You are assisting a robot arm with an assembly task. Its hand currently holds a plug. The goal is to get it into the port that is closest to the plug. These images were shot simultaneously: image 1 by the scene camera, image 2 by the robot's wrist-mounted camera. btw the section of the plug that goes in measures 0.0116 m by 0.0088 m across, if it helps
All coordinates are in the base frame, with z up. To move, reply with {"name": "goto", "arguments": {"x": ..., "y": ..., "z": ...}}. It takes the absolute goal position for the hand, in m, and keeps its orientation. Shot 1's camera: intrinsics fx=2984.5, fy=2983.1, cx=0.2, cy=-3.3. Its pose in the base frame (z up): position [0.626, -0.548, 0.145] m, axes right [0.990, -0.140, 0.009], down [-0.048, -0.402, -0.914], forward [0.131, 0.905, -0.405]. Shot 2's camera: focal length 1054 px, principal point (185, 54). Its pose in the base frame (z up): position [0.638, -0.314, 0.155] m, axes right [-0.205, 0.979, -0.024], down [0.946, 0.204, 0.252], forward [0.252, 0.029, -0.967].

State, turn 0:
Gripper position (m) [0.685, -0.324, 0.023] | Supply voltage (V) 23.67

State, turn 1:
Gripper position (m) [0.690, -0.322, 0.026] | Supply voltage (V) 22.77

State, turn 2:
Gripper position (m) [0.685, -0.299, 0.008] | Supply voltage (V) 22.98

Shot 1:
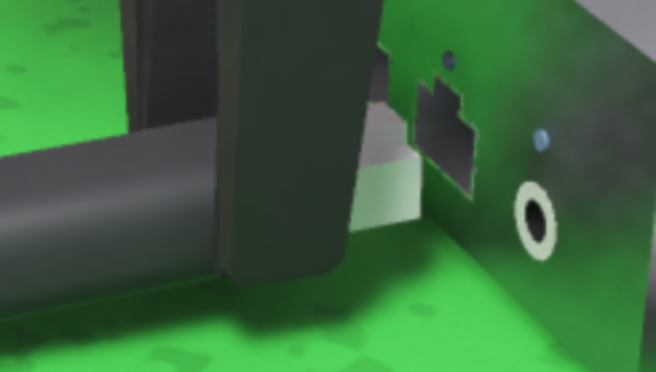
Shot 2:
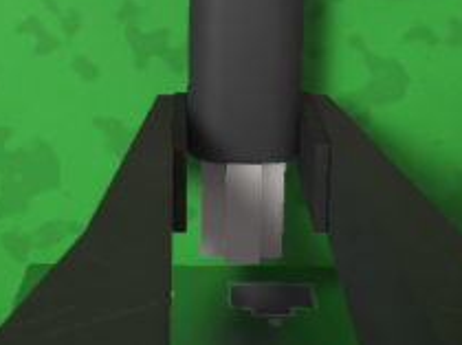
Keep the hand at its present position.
{"name": "goto", "arguments": {"x": 0.685, "y": -0.299, "z": 0.008}}
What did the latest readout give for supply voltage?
22.98 V
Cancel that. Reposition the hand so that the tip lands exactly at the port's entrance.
{"name": "goto", "arguments": {"x": 0.692, "y": -0.293, "z": 0.007}}
